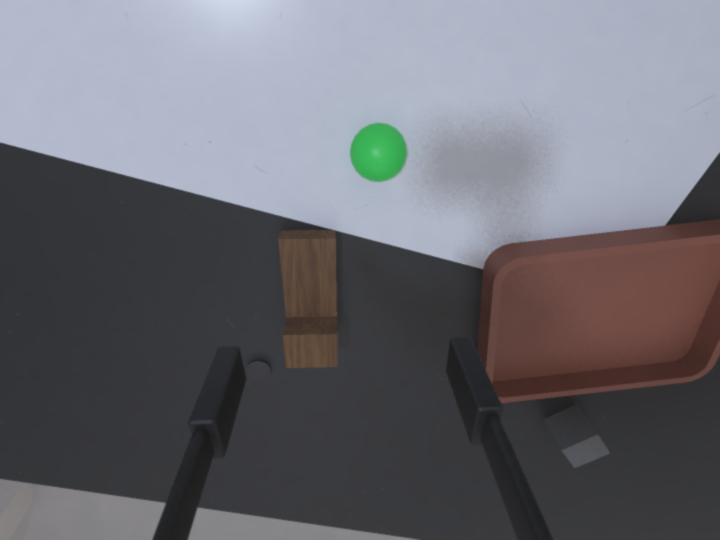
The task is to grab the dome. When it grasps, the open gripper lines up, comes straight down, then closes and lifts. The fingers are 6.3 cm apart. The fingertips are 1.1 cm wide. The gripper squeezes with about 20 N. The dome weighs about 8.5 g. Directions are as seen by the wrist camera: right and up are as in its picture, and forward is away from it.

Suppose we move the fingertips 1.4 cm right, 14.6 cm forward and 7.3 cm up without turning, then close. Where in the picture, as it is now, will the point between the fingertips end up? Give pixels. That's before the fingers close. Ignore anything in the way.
[374, 204]

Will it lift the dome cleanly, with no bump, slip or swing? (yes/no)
no

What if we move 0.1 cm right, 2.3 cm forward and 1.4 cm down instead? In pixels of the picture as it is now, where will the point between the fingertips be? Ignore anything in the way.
[350, 381]

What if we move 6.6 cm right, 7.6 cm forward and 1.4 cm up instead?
[482, 296]
